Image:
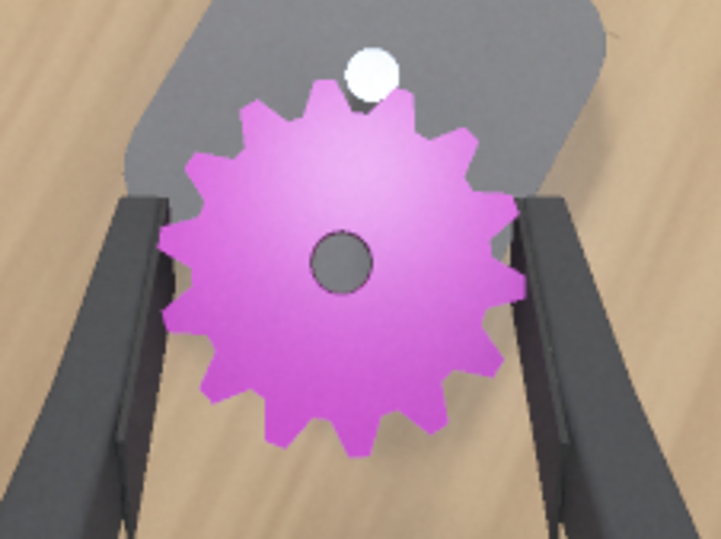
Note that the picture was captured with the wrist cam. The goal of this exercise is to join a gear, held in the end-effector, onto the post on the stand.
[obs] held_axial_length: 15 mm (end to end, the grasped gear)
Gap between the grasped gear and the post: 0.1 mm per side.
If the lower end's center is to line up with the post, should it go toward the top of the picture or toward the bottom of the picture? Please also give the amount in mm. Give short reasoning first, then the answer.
Lower end at (341, 263), post at (372, 74)
Gap along the axis ≈ 1.9 mm
Pushed straight on, it lands at (341, 263)
Its miss has a component of 188.8 px toward the bottom of the picture
Scale that way ≈ 9.41 px/mm
Offset = 188.8 / 9.41 = 20.1 mm
Answer: Up, 20.1 mm

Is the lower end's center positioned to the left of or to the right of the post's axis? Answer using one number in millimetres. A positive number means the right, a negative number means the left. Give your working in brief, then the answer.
Lower end at (341, 263), post at (372, 74)
Gap along the axis ≈ 1.9 mm
Pushed straight on, it lands at (341, 263)
Its miss has a component of 32.1 px to the left
Scale that way ≈ 9.32 px/mm
Offset = 32.1 / 9.32 = 3.4 mm
Answer: -3.4
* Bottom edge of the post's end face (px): (372, 100)
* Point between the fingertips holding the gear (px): (341, 242)
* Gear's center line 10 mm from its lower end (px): (341, 262)
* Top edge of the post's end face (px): (372, 48)
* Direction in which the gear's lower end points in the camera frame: [0.01, 0.23, 0.97]
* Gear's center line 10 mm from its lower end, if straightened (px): (341, 262)
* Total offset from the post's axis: 20.4 mm
